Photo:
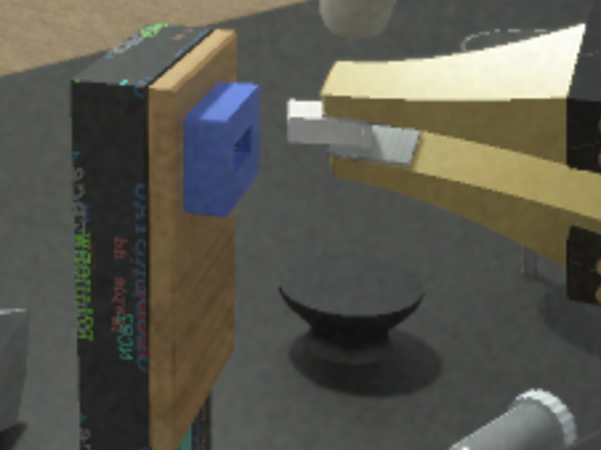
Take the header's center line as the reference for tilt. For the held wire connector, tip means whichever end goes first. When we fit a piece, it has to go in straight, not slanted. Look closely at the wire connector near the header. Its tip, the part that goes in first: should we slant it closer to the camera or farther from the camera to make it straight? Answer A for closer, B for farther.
B
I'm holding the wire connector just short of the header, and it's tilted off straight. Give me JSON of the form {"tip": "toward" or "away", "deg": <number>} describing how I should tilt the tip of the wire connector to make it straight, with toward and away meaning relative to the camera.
{"tip": "away", "deg": 12}
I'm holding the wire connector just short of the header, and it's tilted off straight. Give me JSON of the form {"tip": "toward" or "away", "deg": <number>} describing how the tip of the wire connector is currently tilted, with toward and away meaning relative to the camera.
{"tip": "toward", "deg": 12}
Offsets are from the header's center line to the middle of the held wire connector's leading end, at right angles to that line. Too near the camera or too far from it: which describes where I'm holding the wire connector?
Too far from it.
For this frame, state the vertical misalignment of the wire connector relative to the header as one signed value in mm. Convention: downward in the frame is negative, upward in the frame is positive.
+6 mm
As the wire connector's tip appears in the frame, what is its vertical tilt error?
Tip tilted down
